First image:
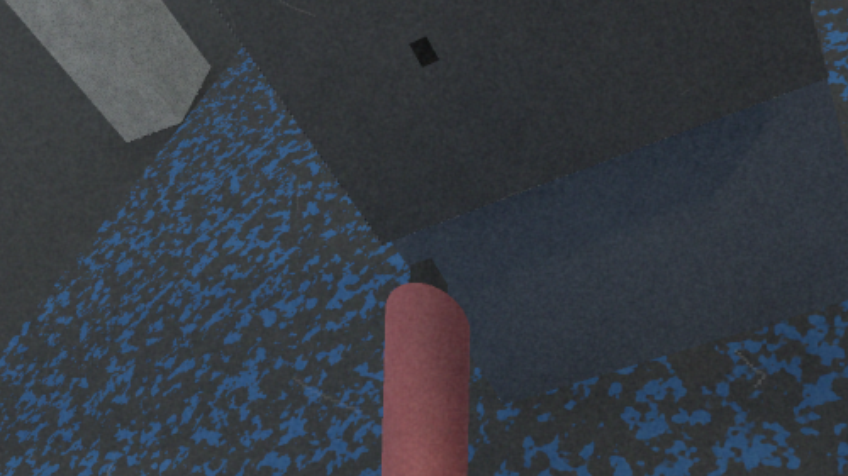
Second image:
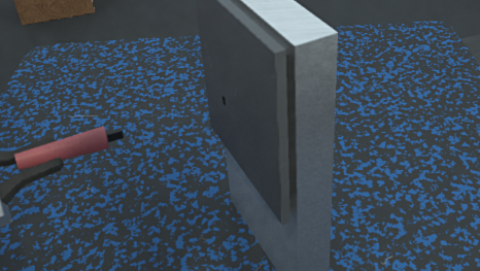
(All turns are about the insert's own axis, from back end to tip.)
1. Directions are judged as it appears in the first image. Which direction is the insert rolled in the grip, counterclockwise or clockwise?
counterclockwise
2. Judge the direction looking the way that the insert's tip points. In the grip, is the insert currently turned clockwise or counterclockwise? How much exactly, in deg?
counterclockwise, 26°
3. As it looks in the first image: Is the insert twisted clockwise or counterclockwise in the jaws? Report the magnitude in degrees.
counterclockwise, 26°
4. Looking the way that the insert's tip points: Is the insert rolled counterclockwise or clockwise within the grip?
counterclockwise
